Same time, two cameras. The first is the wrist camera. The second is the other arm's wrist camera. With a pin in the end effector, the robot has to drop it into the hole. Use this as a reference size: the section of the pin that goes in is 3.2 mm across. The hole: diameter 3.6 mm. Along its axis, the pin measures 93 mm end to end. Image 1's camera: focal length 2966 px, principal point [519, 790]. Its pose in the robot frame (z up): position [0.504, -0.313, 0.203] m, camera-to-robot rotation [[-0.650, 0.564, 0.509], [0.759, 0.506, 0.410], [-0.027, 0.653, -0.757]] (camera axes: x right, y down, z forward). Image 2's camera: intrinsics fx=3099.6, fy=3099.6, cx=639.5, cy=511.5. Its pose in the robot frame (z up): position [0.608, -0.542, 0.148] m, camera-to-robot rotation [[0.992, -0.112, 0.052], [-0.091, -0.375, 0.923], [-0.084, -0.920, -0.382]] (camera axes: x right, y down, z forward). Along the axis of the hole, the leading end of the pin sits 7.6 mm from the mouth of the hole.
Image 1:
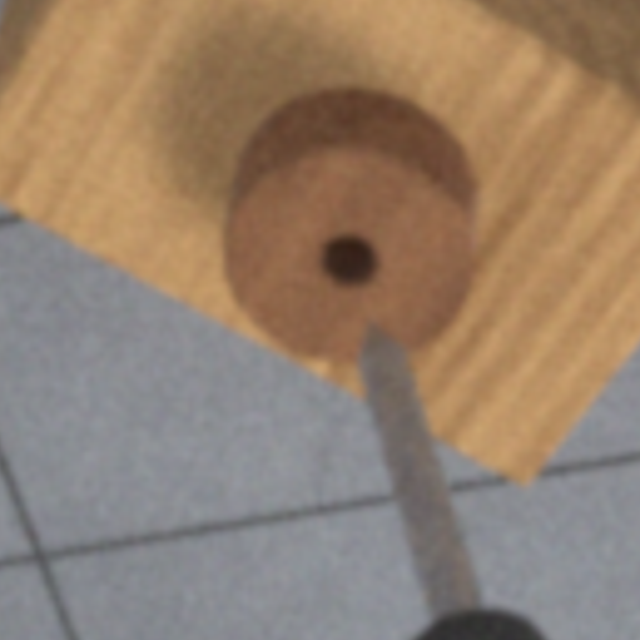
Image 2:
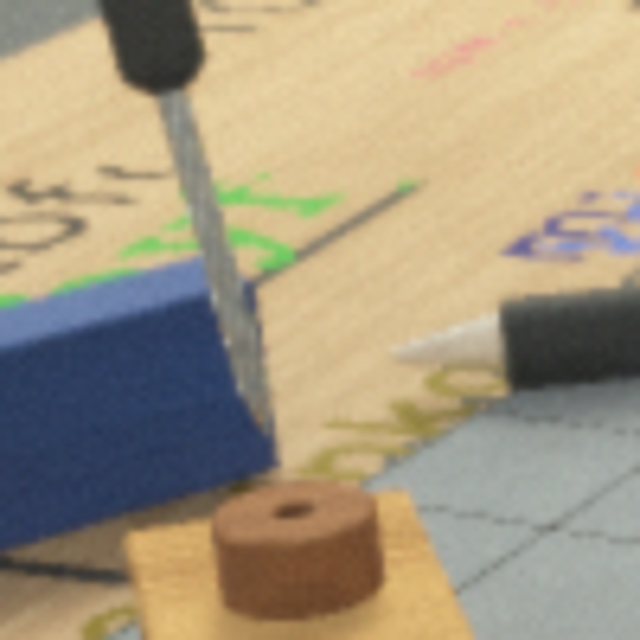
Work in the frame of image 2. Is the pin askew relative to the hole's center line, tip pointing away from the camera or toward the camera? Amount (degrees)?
toward, 10°
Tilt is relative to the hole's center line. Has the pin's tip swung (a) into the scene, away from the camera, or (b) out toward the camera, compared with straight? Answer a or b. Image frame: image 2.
b
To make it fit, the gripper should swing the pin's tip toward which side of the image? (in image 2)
Left
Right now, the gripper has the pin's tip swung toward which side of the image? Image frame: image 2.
Right
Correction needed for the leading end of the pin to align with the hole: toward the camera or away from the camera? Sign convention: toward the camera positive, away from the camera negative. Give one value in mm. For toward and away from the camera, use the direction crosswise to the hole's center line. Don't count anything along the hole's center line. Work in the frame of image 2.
1.5
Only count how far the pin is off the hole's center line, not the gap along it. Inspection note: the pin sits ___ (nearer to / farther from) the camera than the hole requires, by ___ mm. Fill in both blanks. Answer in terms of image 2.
Farther from, 1.5 mm
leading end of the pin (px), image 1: [371, 322]
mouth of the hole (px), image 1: [347, 262]
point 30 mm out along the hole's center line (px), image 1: [310, 533]
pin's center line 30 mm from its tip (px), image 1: [454, 604]
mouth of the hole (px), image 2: [293, 510]
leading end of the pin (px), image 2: [268, 434]
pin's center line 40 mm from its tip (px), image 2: [153, 30]
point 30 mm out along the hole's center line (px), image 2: [252, 215]
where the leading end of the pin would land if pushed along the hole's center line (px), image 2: [278, 506]
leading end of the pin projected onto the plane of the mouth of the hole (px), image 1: [378, 260]
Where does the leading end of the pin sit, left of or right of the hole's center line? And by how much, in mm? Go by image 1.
right, 2.0 mm
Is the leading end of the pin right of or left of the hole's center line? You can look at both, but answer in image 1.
right
